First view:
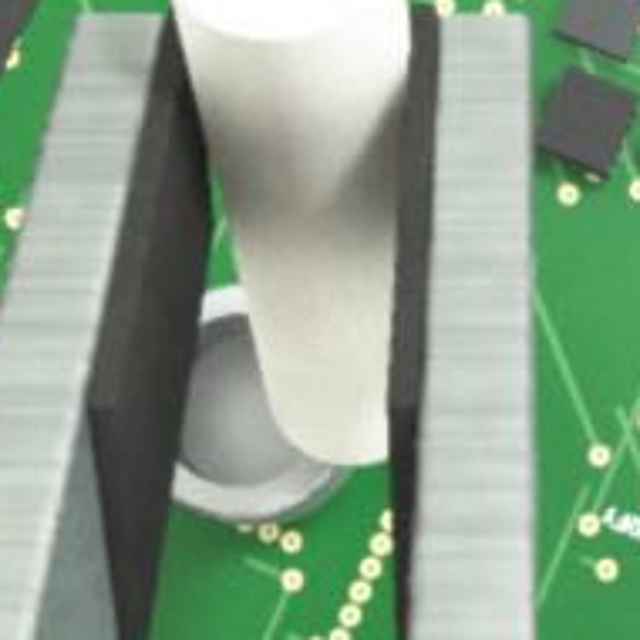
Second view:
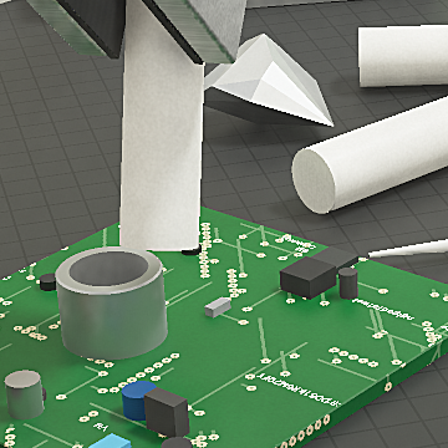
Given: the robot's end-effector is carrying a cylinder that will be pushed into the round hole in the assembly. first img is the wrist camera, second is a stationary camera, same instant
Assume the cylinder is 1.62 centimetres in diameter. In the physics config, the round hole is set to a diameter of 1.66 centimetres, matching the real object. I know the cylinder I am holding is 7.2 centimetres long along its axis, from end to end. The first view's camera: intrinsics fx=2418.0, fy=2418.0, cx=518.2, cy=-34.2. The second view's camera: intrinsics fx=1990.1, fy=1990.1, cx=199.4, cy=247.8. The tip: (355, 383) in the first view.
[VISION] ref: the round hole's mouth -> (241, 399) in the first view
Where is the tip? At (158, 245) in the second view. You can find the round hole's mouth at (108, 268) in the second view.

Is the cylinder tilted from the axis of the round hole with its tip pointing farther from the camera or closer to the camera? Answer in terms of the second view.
closer
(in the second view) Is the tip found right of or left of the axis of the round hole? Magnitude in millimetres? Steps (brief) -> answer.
Tip at (158, 245), round hole at (108, 268)
Gap along the axis ≈ 6.0 mm
Pushed straight in, it lands at (161, 271)
Its miss has a component of 51.9 px right
Scale that way ≈ 4.85 px/mm
Offset = 51.9 / 4.85 = 10.7 mm
Answer: right, 10.7 mm
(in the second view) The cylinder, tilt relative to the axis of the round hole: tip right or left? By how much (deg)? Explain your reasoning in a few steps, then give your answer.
Tip at (158, 245)
30 mm back along its center line: (163, 98)
If it were straight, that would be at (147, 108)
The difference has a component of 17.6 px right
At about 5.0 px/mm, that's 17.6 / 5.0 = 3.5 mm
Its rear end leans asin(3.5 / 30) = 7° that way, so its tip points left
Answer: left, 7 deg
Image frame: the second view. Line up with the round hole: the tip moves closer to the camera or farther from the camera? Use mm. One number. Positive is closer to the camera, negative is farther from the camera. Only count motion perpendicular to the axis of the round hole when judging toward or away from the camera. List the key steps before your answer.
Tip at (158, 245), round hole at (108, 268)
Gap along the axis ≈ 6.0 mm
Pushed straight in, it lands at (161, 271)
Its miss has a component of 7.8 px closer to the camera
Scale that way ≈ 2.1 px/mm
Offset = 7.8 / 2.1 = 3.7 mm
Answer: -3.7
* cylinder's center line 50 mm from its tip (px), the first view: (308, 106)
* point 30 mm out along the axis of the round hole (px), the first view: (199, 363)
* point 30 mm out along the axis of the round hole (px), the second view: (95, 134)
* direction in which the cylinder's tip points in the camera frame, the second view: [-0.03, 0.99, 0.13]
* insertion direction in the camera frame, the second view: [0.07, 0.90, 0.43]
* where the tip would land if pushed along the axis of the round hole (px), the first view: (359, 390)
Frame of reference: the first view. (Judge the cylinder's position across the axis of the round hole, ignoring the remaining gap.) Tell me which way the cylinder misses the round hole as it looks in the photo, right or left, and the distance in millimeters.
Right, 11.3 millimeters
